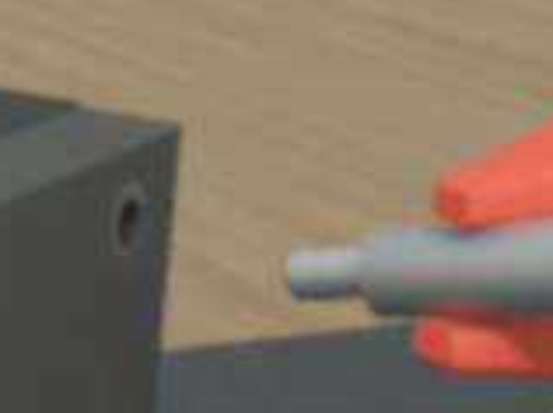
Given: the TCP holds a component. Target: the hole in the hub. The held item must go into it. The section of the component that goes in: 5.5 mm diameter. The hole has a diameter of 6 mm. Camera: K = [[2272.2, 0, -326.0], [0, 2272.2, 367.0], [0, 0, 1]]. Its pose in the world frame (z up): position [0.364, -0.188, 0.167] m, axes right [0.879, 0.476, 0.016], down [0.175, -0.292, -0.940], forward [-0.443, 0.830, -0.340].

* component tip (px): [293, 276]
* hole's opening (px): [128, 221]
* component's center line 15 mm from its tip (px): [418, 271]
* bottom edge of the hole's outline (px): [122, 246]
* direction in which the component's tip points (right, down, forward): [-0.66, 0.00, 0.75]
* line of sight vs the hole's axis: 66 degrees
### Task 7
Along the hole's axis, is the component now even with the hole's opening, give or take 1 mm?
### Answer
no
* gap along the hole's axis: 24.0 mm
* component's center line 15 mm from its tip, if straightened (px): [428, 303]
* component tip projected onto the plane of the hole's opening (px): [96, 235]
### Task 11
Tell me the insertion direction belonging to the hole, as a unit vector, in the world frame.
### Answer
[-0.99, 0.16, 0.00]
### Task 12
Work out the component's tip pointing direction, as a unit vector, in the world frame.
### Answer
[-0.91, 0.31, -0.27]
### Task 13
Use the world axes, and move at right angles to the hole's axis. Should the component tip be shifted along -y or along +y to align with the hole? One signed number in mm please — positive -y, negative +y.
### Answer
-7.9
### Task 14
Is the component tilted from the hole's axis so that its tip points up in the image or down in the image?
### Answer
down
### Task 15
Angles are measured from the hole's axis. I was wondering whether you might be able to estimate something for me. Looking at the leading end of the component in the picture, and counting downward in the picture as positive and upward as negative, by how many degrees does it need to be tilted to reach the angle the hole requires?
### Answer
-12°
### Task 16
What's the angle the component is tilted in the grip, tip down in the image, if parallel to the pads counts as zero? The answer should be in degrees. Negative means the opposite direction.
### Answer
16
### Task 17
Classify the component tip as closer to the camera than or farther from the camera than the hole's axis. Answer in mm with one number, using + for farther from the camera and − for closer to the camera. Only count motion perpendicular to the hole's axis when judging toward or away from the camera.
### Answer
-7.7
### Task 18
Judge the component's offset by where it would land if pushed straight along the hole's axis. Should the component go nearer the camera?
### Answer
No
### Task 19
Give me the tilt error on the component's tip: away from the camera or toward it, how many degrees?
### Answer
Away from the camera, 14°
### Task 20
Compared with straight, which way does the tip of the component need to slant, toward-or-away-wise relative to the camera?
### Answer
Toward the camera
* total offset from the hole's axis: 8.0 mm
